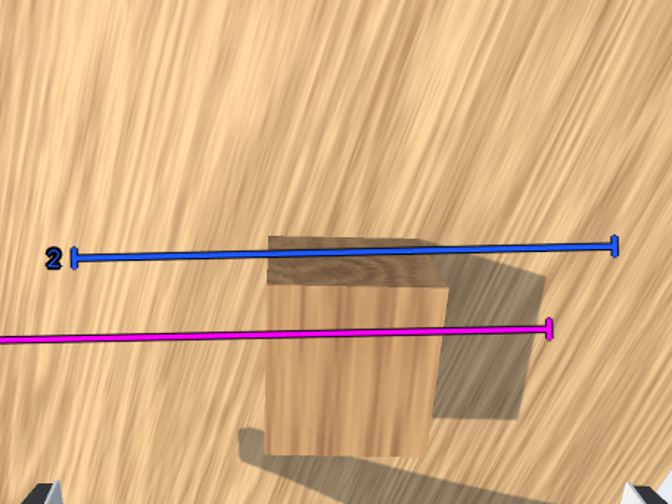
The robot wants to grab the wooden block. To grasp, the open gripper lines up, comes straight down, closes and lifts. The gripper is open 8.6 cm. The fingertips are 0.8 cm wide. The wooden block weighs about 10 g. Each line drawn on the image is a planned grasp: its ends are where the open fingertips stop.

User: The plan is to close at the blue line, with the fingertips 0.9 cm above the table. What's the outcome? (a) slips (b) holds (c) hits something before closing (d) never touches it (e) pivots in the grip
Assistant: b
